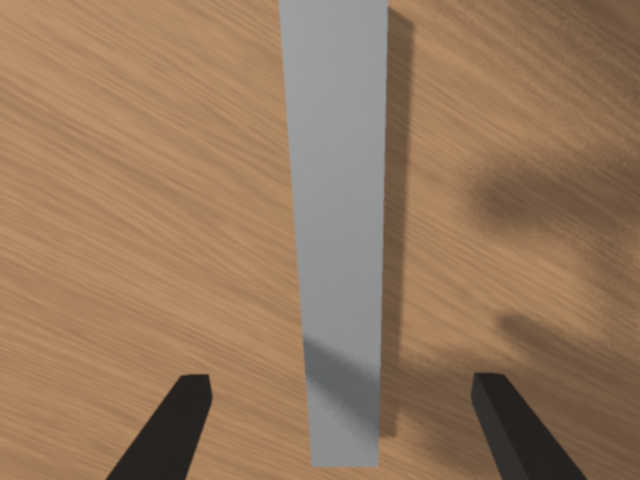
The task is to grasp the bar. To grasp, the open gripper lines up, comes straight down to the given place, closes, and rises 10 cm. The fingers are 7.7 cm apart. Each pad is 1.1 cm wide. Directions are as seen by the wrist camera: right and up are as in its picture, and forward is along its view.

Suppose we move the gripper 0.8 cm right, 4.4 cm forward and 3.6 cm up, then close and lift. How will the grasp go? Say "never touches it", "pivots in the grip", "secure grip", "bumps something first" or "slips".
secure grip

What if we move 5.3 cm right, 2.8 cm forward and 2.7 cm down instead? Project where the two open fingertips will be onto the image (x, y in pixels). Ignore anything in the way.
[374, 430] and [589, 430]

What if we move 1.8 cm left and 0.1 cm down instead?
[152, 387] and [412, 386]

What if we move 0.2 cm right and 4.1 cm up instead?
[218, 247] and [479, 242]

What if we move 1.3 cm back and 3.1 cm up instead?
[197, 285] and [491, 281]

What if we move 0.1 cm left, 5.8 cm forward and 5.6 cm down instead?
[244, 463] and [419, 464]

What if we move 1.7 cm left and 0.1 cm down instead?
[155, 387] and [414, 386]

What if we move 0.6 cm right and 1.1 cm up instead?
[230, 347] and [492, 345]

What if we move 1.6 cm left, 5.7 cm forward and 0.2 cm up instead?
[210, 333] and [385, 331]
